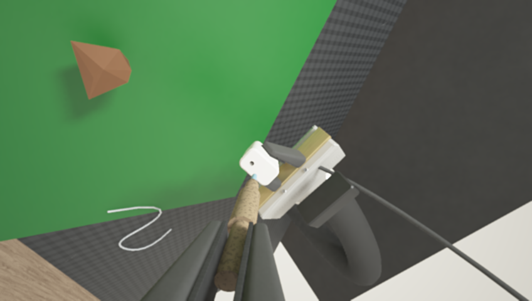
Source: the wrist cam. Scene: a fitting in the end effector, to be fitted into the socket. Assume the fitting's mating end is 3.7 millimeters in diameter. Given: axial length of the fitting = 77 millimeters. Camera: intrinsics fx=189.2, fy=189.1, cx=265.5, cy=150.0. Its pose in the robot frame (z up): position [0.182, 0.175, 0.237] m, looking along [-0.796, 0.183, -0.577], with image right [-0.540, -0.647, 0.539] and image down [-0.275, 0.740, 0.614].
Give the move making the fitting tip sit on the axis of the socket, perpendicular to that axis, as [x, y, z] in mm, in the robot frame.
[3.2, 1.0, -3.5]
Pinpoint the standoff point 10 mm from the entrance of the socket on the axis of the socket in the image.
[250, 167]
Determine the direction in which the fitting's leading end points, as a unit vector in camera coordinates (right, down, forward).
[0.04, -0.25, 0.97]
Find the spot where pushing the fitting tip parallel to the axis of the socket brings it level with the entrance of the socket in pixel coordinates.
[257, 166]
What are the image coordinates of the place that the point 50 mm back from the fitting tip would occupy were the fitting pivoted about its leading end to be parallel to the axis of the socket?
[243, 217]
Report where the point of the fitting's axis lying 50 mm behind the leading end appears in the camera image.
[243, 221]
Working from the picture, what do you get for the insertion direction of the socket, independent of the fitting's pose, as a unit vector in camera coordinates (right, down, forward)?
[0.03, -0.21, 0.98]
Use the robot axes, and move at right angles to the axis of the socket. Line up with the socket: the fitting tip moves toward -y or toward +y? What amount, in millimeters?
+y, 1 mm
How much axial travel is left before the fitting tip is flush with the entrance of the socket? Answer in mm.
Unclear from this far: about 11 to 27 mm. A closer look would help.
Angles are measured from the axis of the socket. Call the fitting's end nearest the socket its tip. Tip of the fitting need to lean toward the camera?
No
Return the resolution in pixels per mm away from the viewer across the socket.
1.2
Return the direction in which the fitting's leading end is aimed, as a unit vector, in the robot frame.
[-0.72, -0.03, -0.69]
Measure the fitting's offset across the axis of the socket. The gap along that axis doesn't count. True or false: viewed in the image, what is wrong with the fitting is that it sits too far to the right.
True
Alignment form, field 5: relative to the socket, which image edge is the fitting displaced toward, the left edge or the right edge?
Right edge
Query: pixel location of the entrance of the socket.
[251, 163]
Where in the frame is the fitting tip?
[254, 175]
